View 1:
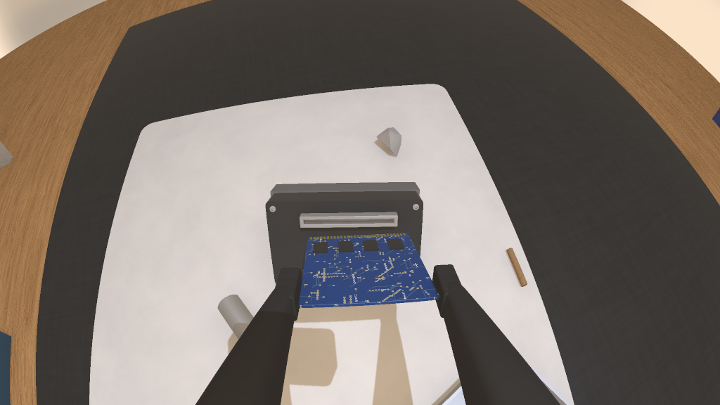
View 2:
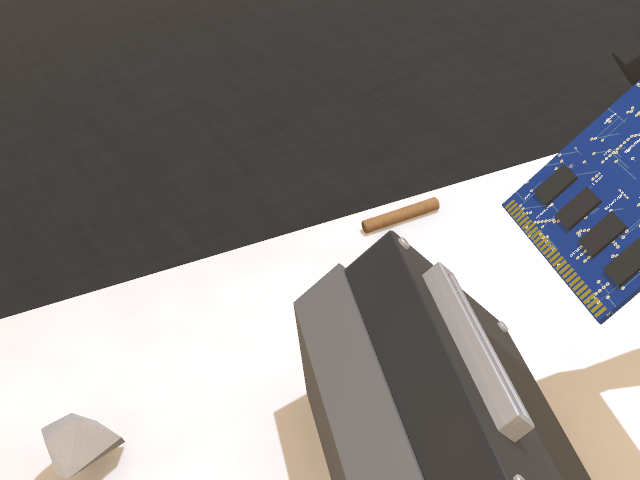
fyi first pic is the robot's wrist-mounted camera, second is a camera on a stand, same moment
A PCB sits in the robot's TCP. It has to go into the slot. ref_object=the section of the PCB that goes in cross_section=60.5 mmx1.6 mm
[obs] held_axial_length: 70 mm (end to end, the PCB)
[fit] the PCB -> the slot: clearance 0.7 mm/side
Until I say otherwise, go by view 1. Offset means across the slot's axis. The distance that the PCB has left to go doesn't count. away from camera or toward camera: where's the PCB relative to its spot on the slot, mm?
toward camera, 2.0 mm
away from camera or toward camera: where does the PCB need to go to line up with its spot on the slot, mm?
away from camera, 2.0 mm
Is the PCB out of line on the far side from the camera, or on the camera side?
On the camera side, 2.0 mm.
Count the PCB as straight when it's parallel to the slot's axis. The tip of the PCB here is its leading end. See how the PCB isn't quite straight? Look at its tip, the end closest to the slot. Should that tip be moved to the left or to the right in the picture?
Right
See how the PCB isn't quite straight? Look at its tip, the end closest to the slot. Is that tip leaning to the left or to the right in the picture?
Left
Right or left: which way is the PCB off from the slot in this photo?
It's off to the right.
